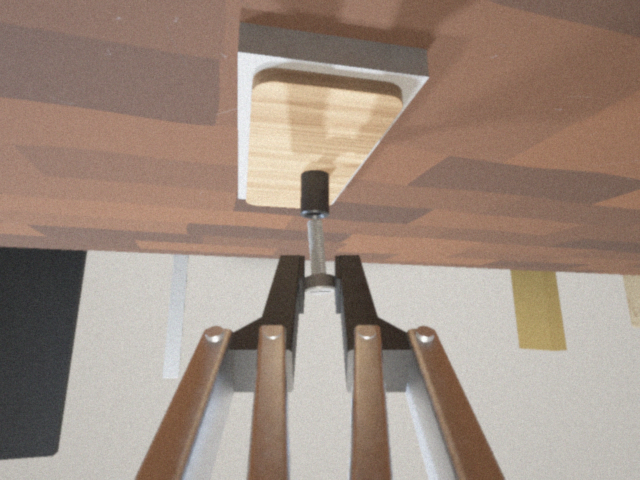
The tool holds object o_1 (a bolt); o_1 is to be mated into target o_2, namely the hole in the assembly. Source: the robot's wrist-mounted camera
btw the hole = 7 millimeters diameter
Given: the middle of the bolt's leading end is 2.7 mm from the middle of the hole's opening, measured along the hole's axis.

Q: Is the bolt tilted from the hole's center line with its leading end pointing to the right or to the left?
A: Left
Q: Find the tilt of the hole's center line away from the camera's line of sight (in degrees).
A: 74
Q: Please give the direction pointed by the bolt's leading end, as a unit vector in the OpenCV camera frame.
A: [-0.08, -0.92, 0.38]
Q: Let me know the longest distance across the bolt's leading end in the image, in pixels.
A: 15
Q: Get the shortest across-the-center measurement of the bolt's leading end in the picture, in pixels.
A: 6
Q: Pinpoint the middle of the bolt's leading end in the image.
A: [314, 221]
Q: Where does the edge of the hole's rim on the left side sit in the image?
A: [305, 215]
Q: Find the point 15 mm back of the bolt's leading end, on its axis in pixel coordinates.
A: [317, 258]
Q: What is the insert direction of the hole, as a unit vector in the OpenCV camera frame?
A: [0.00, -0.97, 0.24]
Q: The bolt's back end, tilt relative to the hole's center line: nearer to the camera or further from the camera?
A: Nearer
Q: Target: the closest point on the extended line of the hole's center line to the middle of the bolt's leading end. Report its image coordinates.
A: [314, 222]
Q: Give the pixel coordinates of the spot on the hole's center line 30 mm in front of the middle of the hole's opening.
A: [314, 291]
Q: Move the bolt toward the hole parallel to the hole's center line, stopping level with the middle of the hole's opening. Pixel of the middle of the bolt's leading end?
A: [314, 215]
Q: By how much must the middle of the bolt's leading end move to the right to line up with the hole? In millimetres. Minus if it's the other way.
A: 0.0
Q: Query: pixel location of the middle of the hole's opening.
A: [314, 215]
